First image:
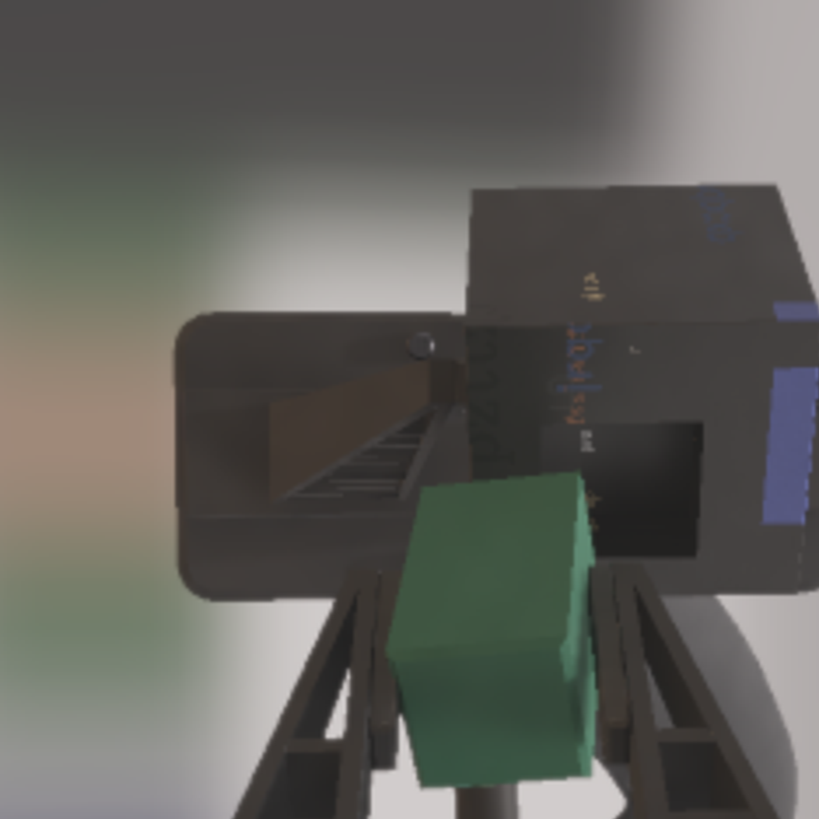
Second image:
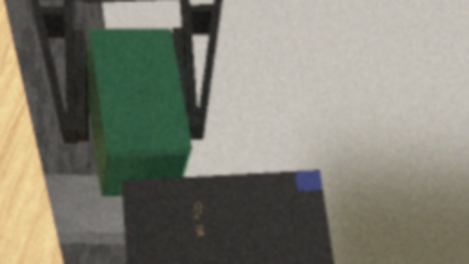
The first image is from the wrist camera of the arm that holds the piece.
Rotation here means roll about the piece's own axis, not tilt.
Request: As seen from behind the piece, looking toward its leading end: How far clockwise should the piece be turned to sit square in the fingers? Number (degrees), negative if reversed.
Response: +8
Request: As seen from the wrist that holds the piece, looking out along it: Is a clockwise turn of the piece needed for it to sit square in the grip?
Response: yes
